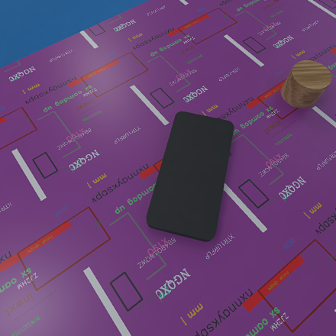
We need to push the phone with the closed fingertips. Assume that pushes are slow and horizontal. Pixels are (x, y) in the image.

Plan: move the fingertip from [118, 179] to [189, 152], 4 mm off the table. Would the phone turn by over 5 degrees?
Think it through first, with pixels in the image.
In the image, it goes mostly right.
The center of mass is at [193, 170].
The push's line passes above the center of mass.
Pushing right, above the center of mass, turns it clockwise.
Answer: Yes
